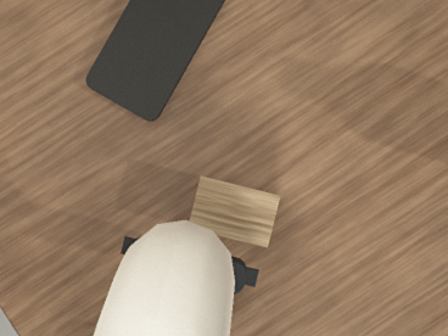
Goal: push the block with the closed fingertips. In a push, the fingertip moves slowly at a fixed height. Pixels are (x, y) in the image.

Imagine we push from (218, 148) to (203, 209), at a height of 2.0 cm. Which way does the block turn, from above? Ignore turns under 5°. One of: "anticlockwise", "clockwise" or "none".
anticlockwise
